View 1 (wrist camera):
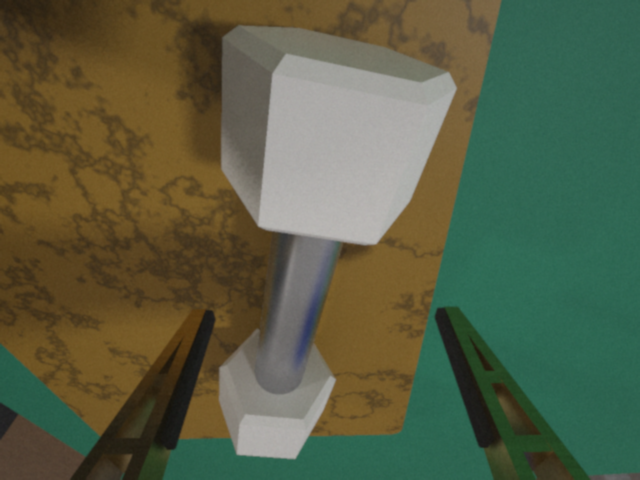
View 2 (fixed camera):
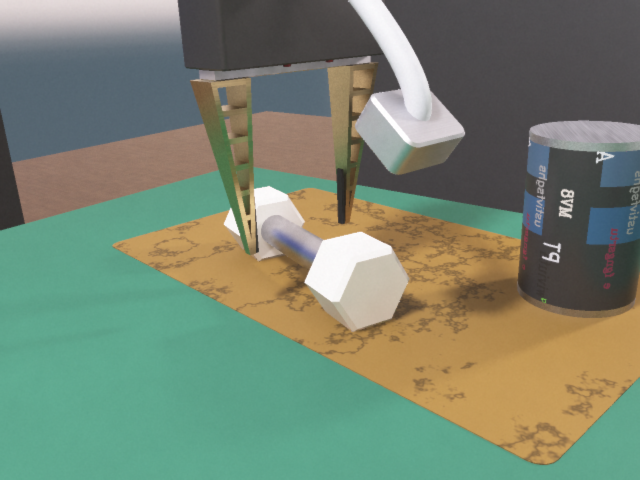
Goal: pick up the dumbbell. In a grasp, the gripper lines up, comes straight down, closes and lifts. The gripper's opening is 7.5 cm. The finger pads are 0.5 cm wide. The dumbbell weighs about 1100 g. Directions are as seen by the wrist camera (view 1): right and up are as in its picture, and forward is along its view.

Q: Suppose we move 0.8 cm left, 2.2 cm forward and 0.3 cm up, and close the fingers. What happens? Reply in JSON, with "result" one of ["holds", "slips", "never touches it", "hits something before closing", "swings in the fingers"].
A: {"result": "holds"}

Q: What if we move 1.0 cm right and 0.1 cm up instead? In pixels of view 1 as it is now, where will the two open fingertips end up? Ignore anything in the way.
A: (243, 311) and (463, 309)
